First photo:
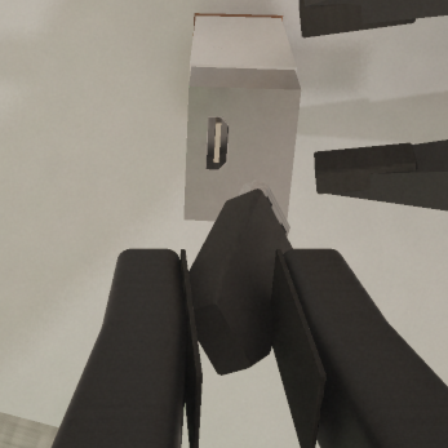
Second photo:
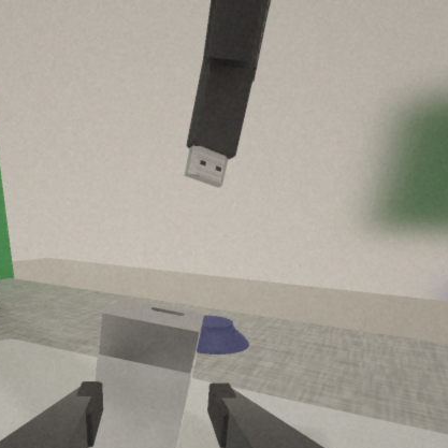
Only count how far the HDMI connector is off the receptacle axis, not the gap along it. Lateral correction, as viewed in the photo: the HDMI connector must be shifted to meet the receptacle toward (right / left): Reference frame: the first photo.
Left
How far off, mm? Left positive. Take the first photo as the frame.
-10.9 mm
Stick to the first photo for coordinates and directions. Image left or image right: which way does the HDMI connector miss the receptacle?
Image right
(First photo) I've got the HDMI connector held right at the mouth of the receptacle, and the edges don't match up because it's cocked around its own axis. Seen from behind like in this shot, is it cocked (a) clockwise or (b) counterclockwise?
b
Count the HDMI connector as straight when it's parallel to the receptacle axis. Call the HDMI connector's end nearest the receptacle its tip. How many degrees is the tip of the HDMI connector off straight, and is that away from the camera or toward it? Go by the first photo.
2°, away from the camera
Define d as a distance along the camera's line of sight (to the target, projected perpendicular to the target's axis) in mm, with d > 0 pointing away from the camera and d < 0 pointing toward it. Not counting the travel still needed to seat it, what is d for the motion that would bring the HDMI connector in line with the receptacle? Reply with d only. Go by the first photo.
5.4
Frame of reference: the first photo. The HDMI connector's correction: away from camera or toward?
Away from the camera.
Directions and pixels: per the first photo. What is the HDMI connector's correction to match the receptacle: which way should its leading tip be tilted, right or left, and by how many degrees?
Left, 13 degrees
